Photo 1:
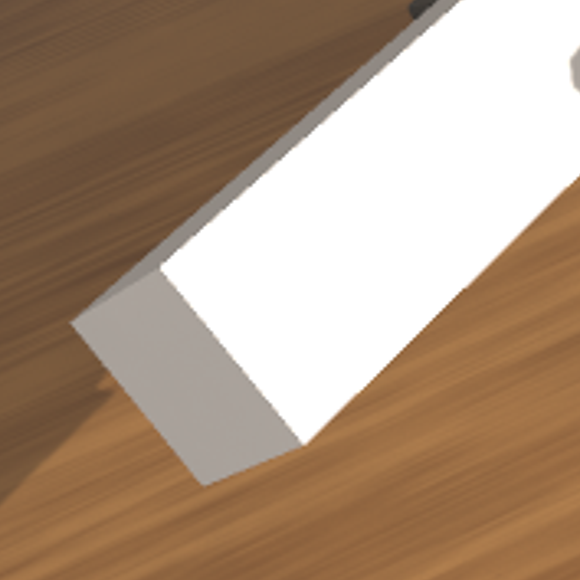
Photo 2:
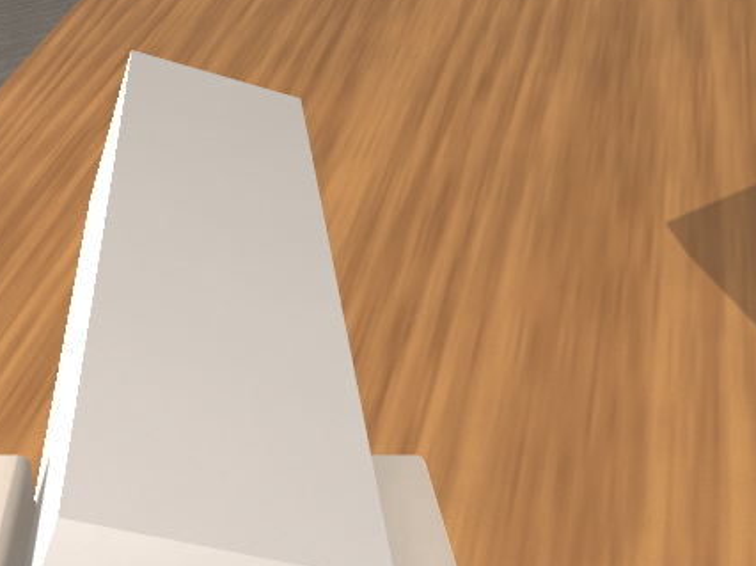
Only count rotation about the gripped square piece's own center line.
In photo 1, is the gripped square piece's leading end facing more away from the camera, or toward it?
toward
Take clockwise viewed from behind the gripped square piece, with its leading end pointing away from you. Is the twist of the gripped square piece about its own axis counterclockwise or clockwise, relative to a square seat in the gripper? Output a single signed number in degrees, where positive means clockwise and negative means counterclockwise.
17.0
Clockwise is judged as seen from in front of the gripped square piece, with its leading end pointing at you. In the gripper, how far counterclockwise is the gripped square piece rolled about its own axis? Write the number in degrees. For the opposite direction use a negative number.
17.0
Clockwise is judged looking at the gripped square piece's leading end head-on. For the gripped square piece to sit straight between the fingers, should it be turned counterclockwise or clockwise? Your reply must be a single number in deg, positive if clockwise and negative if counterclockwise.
17.0
